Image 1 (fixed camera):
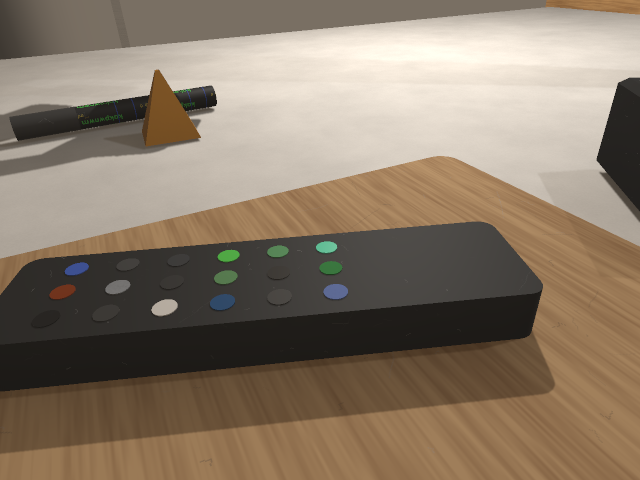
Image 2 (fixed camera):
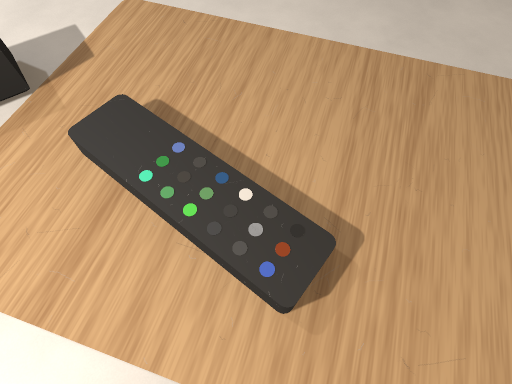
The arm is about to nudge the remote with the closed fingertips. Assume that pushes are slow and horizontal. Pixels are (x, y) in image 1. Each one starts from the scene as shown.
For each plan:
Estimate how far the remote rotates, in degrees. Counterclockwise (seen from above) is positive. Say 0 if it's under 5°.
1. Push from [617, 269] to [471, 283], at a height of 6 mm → 0
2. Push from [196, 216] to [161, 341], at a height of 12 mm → 29
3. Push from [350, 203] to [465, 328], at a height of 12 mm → -30
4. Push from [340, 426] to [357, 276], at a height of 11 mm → 19
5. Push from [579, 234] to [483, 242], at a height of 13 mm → 0
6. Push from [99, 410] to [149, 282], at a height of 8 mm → -23
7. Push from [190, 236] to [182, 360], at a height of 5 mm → 30
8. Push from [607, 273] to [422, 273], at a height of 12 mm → 0
